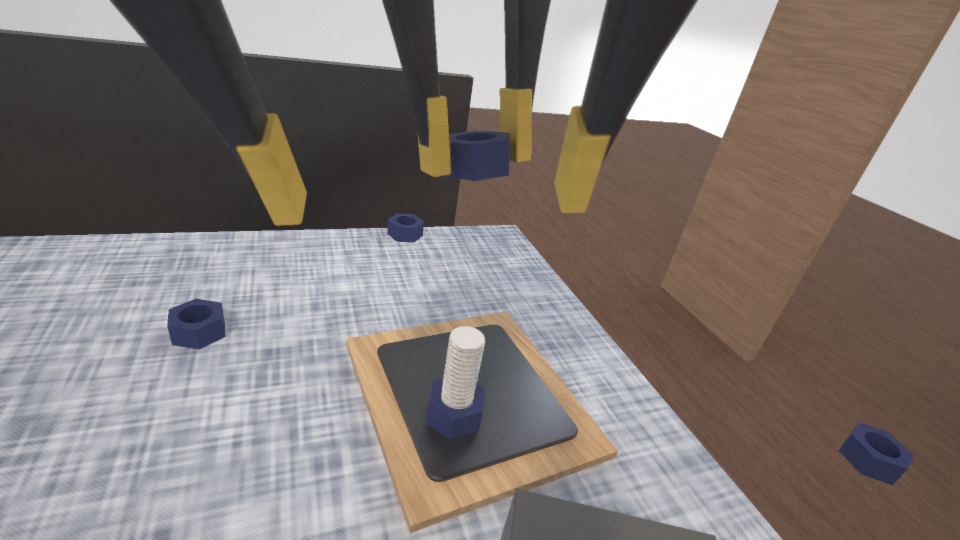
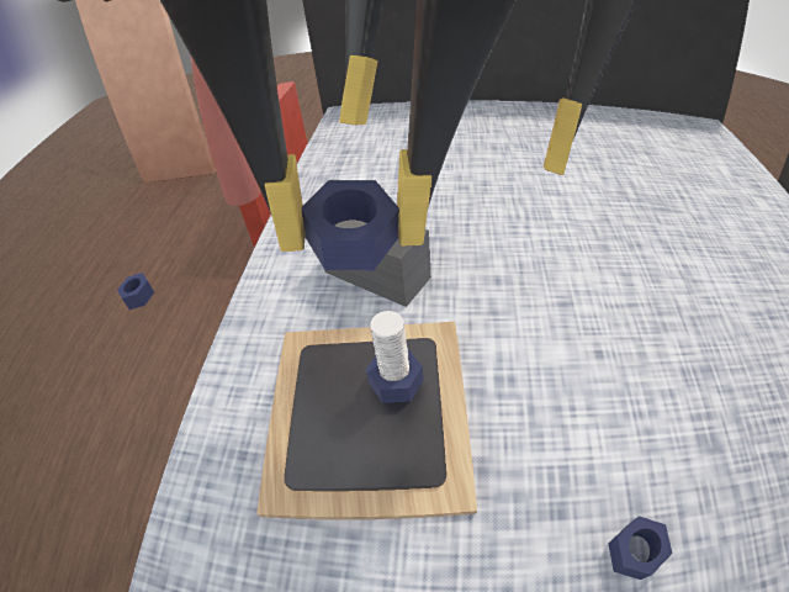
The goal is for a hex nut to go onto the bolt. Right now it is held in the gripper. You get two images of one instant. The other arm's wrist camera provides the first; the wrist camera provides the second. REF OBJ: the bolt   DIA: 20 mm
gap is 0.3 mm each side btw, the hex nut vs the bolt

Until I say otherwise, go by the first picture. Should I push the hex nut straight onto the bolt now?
No. Swing the hex nut's back end 10.7° right and 4.9° closer to the camera, pivoting on its lower end. Move the hex nut 9 mm right and 27 mm closer to the camera. Then push it straight on.
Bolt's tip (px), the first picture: (467, 336)
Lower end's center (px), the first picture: (477, 171)
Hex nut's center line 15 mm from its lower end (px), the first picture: (476, 141)
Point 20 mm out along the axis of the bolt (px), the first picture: (472, 307)
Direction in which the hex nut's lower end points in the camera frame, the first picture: [0.03, 0.90, 0.43]
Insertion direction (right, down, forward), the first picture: [-0.15, 0.85, 0.51]
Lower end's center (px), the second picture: (351, 238)
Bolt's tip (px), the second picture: (386, 322)
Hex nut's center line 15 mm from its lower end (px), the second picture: (349, 211)
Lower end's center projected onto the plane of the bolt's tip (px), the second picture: (376, 362)
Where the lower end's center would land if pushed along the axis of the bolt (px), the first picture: (457, 306)
